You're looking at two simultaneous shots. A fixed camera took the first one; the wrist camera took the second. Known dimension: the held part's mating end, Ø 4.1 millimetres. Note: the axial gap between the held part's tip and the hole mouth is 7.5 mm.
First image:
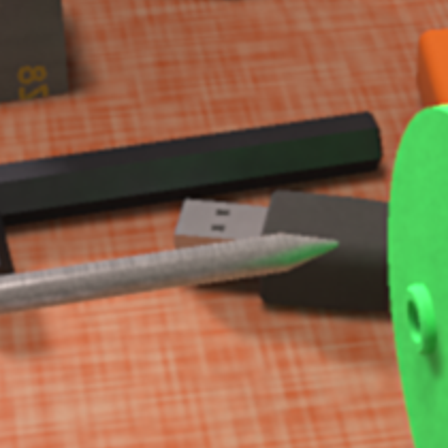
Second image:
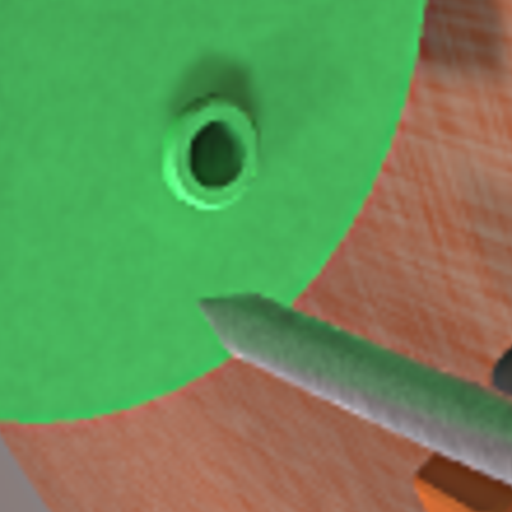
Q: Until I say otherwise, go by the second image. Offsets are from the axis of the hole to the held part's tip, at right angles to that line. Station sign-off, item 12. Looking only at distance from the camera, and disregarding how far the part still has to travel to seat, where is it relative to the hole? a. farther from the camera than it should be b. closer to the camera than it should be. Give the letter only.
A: b
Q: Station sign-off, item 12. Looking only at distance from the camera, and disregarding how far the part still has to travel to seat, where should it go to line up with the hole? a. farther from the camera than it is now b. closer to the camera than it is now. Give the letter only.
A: a
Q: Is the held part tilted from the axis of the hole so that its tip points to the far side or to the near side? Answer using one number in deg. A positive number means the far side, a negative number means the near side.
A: -2
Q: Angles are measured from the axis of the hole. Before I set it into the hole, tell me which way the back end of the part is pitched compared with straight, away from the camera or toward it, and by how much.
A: Away from the camera by 2°
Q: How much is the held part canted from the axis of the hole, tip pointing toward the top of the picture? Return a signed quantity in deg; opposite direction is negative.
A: 0
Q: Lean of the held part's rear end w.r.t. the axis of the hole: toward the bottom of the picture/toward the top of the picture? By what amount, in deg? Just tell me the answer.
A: 0°
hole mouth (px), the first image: (413, 321)
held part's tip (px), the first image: (337, 243)
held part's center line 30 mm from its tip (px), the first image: (69, 285)
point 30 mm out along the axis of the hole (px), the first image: (151, 365)
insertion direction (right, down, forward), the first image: [0.97, -0.15, 0.21]
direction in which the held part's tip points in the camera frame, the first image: [0.97, -0.14, 0.18]
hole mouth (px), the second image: (217, 154)
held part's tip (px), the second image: (201, 303)
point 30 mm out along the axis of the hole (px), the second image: (460, 216)
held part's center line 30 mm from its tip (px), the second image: (481, 427)
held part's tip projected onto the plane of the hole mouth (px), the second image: (156, 283)
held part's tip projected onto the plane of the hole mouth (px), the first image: (402, 233)
